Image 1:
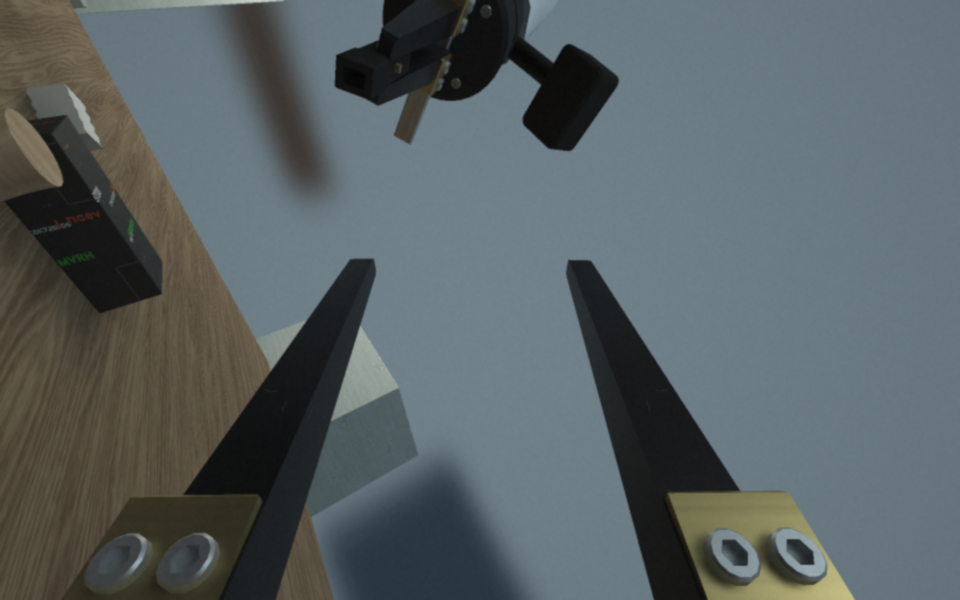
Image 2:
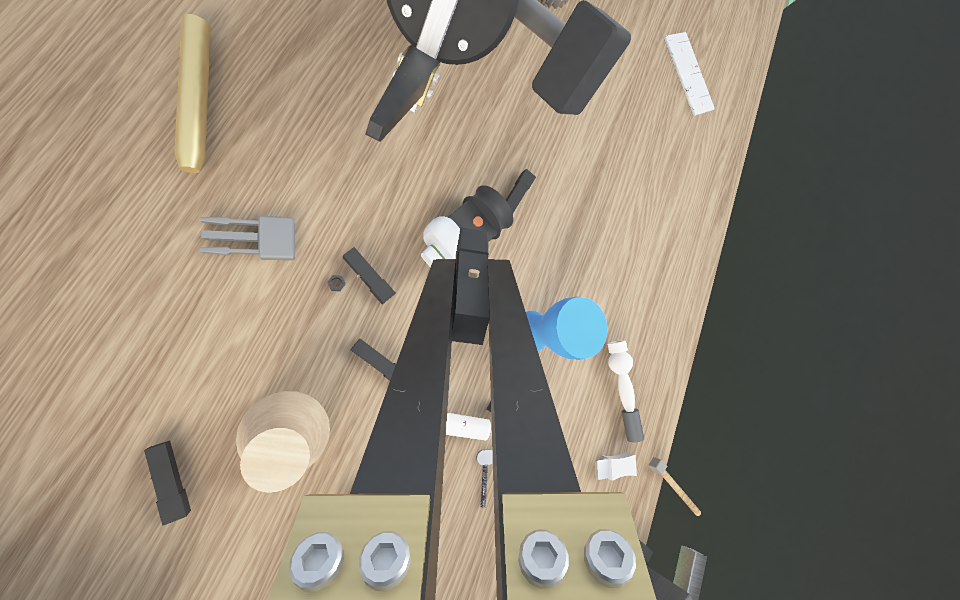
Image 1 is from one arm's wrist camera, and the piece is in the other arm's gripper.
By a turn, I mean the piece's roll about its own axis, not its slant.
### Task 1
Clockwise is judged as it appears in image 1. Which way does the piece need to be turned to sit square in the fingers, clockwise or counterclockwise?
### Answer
clockwise
